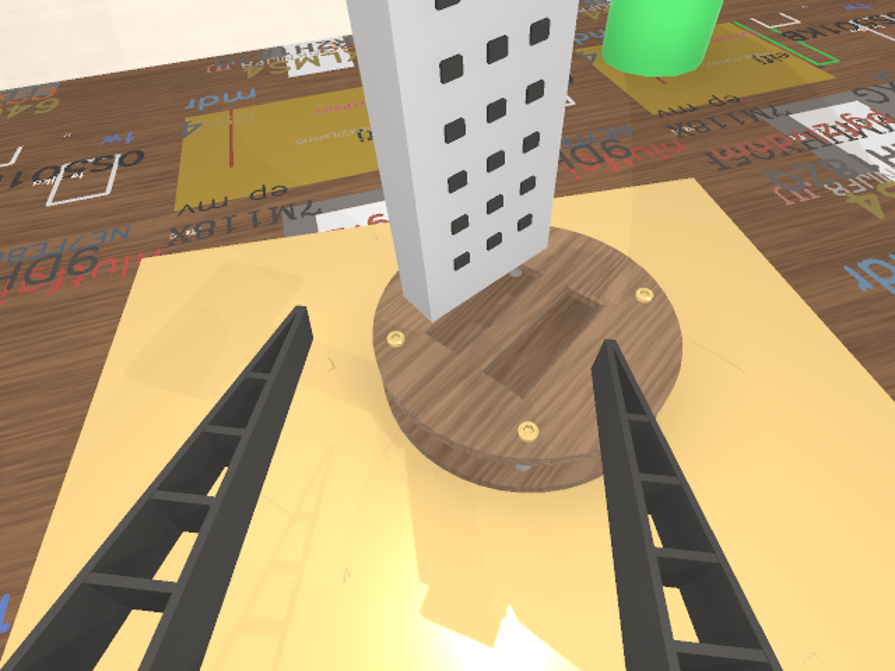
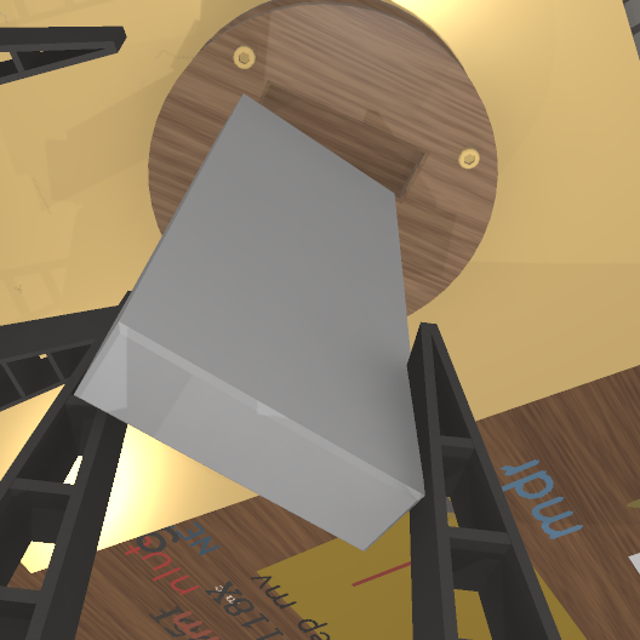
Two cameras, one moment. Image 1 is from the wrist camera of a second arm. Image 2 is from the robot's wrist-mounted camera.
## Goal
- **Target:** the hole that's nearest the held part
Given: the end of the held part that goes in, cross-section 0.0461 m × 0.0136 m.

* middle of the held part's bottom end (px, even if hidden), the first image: (477, 273)
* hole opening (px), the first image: (485, 299)
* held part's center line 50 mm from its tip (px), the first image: (474, 113)
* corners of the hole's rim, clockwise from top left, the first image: (423, 330), (509, 255), (542, 272), (457, 352)
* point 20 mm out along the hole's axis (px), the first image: (486, 256)
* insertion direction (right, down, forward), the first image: [0.05, 0.63, 0.77]
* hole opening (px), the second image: (337, 144)
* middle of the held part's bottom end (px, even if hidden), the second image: (306, 165)
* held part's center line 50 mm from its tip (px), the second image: (290, 247)
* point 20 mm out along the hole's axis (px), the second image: (336, 168)
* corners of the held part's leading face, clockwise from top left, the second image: (245, 97), (390, 193), (362, 228), (221, 136)
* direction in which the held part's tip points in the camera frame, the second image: [0.11, -0.52, 0.85]
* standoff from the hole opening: 20 mm
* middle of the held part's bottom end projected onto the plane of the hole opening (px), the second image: (309, 141)
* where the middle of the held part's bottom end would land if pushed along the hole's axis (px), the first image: (477, 315)
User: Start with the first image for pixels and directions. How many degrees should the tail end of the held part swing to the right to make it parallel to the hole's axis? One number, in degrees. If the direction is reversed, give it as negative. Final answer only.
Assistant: +1
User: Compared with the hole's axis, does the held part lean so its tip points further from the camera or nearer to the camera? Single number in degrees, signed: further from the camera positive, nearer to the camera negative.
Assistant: +1
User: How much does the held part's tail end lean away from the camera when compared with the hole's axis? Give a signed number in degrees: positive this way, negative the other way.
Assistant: -1
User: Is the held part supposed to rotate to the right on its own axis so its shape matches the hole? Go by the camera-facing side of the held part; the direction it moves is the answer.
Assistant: yes
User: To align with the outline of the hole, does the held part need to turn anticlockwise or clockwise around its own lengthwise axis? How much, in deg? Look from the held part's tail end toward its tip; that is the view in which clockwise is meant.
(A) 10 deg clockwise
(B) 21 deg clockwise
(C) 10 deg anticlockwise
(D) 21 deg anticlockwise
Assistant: C
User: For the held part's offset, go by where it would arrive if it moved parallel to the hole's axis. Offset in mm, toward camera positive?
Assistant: 7 mm
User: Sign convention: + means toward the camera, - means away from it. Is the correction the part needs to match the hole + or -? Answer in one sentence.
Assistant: The correction is -.
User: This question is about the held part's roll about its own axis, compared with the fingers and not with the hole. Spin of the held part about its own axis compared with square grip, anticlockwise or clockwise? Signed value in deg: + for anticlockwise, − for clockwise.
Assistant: -27
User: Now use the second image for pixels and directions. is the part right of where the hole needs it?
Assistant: no
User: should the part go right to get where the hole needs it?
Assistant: yes
